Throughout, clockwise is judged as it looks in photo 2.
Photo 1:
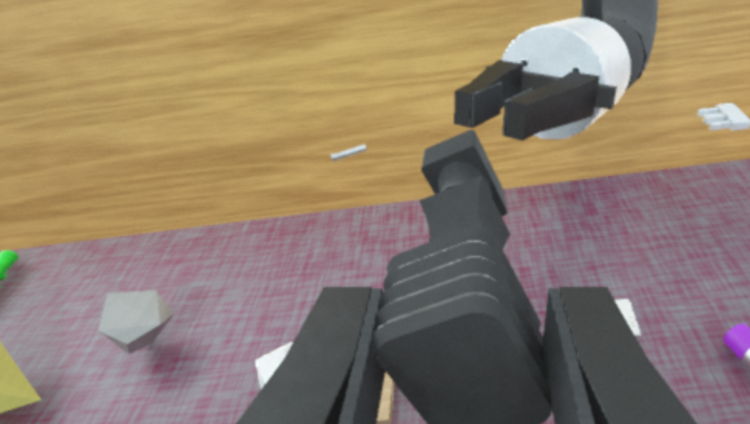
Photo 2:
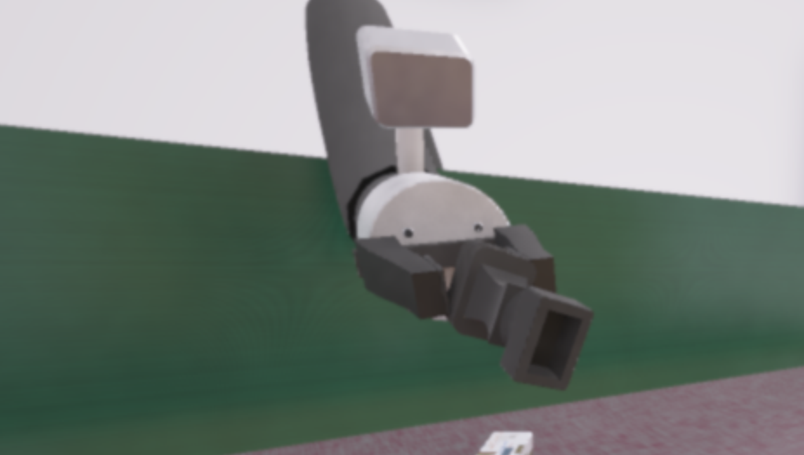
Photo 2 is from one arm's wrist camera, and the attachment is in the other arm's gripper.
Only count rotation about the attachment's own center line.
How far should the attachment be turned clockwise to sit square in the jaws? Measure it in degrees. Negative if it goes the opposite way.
-24.8
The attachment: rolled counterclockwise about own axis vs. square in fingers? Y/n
no
